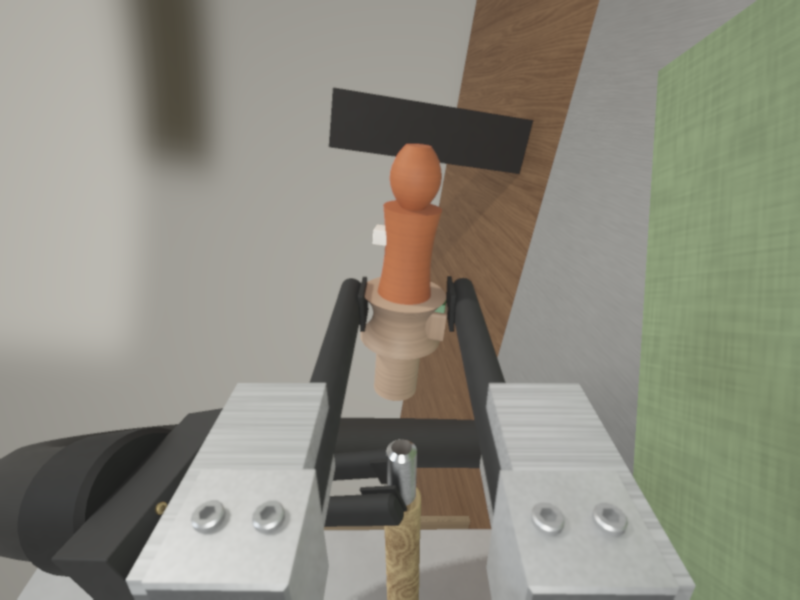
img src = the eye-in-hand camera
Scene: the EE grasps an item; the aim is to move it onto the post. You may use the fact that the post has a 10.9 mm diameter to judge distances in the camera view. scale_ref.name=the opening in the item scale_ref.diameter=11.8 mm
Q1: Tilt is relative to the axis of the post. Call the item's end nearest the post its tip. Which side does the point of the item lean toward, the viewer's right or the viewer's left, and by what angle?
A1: The viewer's left, 5°
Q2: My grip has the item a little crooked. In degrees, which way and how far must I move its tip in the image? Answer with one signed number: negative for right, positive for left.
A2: -5°
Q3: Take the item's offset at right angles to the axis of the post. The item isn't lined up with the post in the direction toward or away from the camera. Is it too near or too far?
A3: Too far
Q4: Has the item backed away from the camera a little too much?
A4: Yes
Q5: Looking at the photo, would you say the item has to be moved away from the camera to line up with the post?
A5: No
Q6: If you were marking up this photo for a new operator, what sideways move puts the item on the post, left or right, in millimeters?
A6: Right, 2.1 mm
